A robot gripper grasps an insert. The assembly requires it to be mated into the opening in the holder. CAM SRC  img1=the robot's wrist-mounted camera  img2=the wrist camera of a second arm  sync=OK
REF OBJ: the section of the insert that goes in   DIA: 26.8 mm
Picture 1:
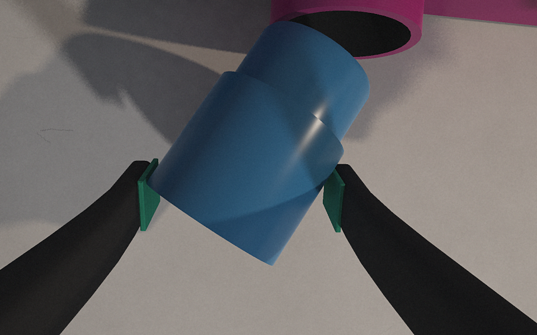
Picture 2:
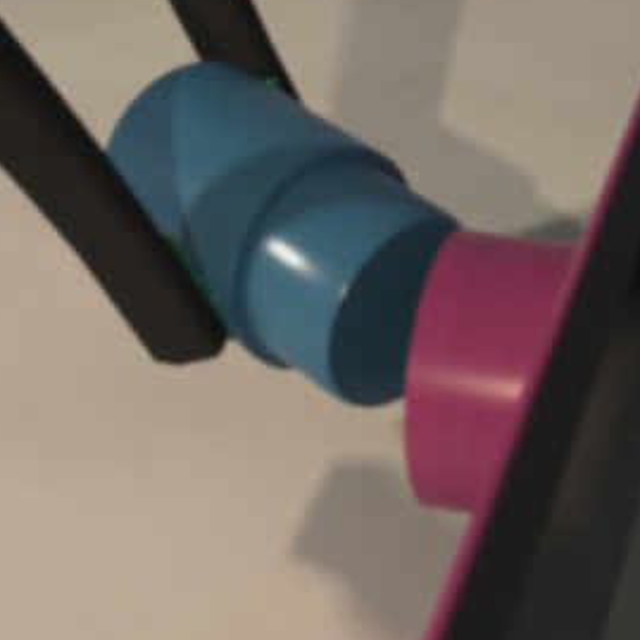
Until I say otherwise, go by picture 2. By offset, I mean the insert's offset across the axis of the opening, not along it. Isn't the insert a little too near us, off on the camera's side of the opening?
No

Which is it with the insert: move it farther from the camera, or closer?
Move it closer to the camera, 2.6 mm.

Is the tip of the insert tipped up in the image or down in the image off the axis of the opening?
Down

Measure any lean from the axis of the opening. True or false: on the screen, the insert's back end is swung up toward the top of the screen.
True

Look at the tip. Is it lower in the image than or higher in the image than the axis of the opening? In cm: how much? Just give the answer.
Higher, 0.57 cm

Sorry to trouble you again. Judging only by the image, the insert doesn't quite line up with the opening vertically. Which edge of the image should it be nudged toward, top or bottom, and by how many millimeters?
Bottom, 5.7 mm

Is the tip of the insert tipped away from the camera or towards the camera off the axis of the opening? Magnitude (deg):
Towards, 20 degrees
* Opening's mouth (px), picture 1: (342, 37)
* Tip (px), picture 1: (317, 62)
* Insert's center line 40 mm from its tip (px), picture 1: (214, 217)
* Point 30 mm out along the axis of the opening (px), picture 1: (332, 169)
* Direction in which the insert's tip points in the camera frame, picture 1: [0.54, -0.83, 0.13]
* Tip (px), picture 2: (406, 317)
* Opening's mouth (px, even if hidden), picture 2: (449, 371)
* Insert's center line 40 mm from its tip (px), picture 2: (204, 180)
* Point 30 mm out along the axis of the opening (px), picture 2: (220, 335)
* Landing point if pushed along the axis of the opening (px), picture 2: (461, 325)
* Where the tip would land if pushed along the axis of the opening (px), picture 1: (320, 30)

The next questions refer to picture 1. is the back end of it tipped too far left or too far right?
left

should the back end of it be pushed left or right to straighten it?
right
